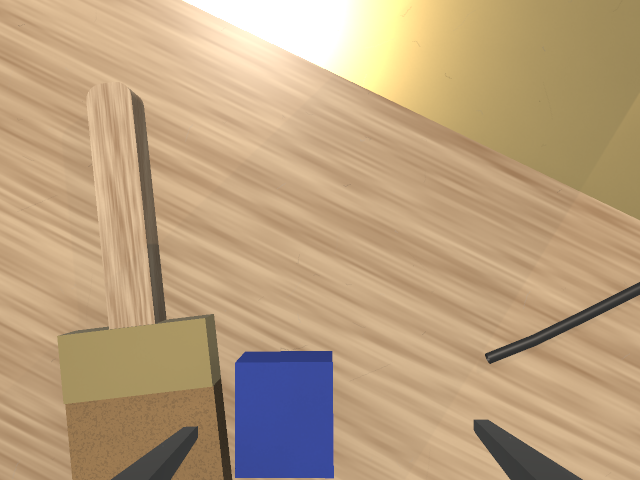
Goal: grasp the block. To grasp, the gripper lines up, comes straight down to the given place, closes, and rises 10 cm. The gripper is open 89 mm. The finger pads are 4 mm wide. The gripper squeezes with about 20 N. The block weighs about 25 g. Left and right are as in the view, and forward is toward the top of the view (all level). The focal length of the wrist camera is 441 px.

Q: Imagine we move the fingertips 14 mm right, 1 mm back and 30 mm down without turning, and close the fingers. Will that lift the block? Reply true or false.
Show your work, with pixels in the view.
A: Open fingertips: [256, 405] and [485, 399]
Their height above the table: 6 mm
Way in: a finger hits the block at [251, 421].
Answer: false
